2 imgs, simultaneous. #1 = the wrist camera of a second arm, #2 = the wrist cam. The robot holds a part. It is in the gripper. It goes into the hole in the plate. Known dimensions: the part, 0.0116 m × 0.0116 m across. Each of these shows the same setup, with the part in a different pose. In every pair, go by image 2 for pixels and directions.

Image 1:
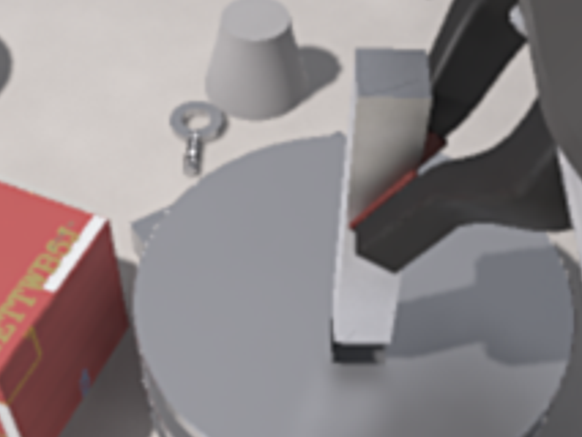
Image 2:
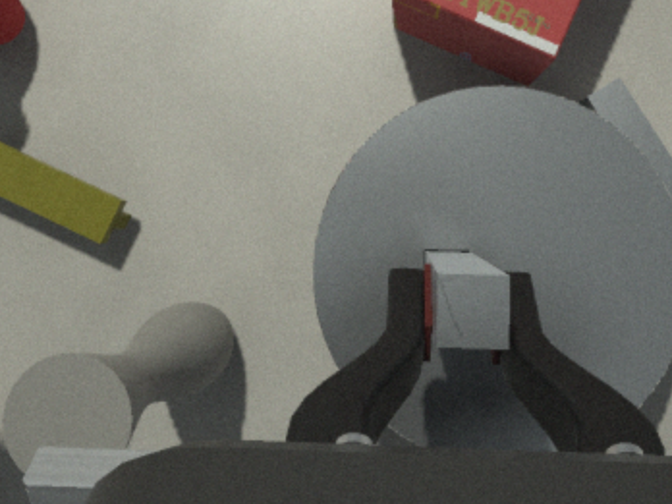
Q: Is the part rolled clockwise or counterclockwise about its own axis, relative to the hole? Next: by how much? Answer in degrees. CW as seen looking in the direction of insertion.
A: 0 degrees
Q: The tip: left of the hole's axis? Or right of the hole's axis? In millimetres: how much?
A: 0.0 mm

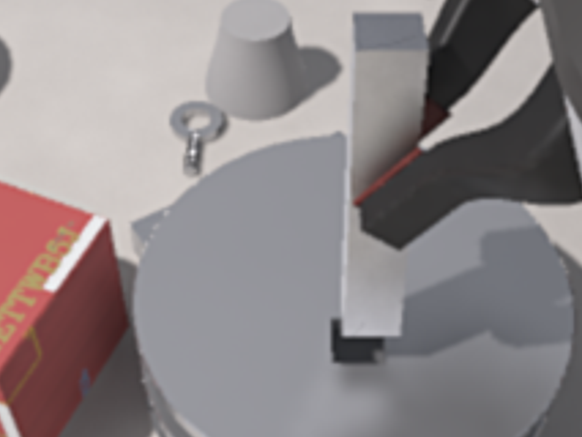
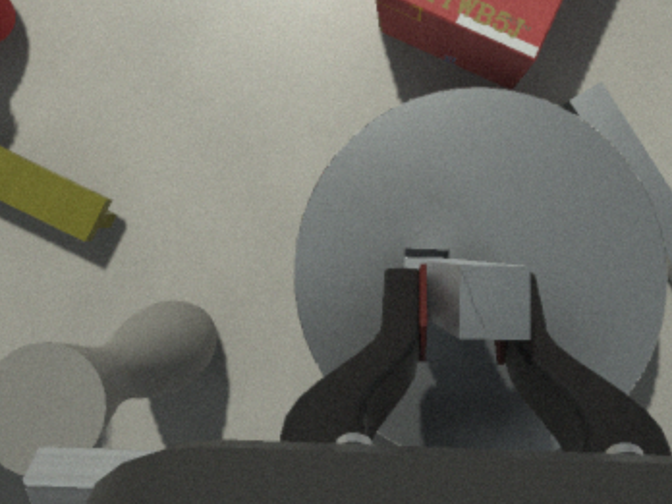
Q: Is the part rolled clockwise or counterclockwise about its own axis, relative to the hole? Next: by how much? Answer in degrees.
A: 0 degrees
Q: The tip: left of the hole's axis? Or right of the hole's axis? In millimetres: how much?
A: left, 0.2 mm

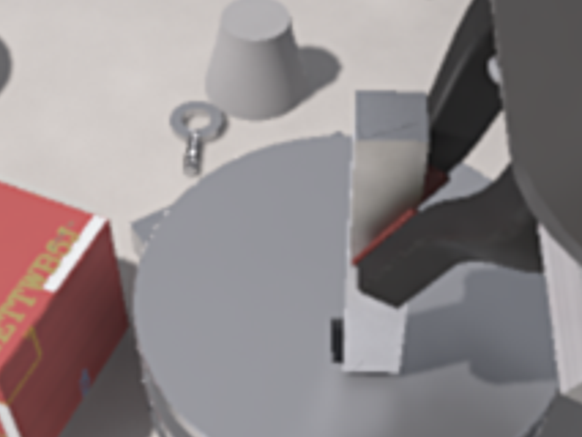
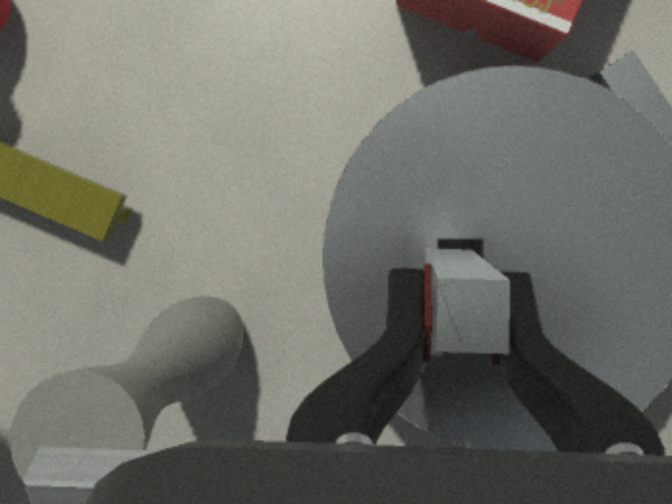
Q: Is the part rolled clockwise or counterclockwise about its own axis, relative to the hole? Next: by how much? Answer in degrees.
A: clockwise, 2 degrees
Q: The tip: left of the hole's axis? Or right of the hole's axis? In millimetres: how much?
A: left, 3.3 mm

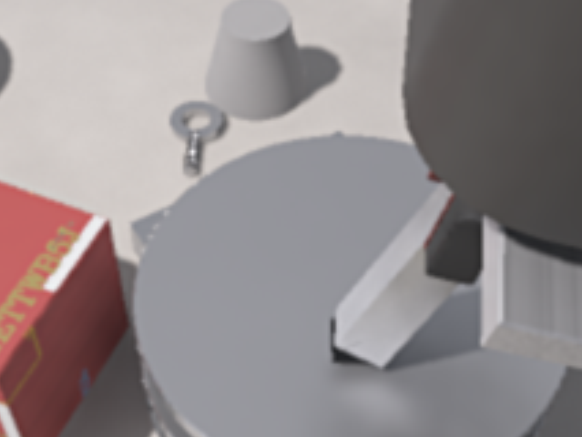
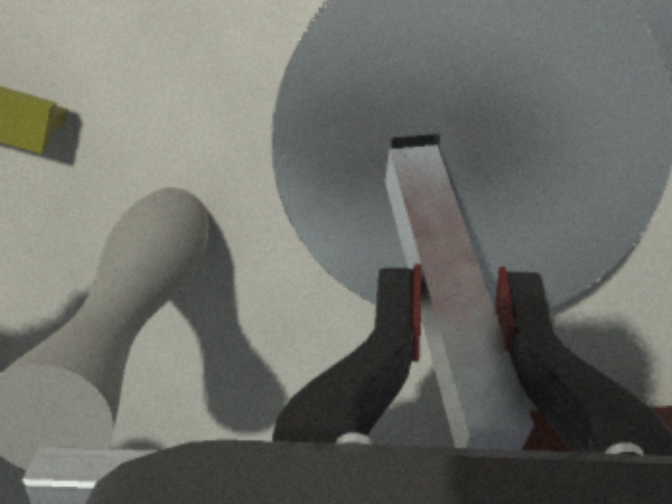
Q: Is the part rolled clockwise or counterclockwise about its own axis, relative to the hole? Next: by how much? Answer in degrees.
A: clockwise, 7 degrees
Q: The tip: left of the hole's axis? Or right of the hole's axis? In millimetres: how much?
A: left, 1.7 mm
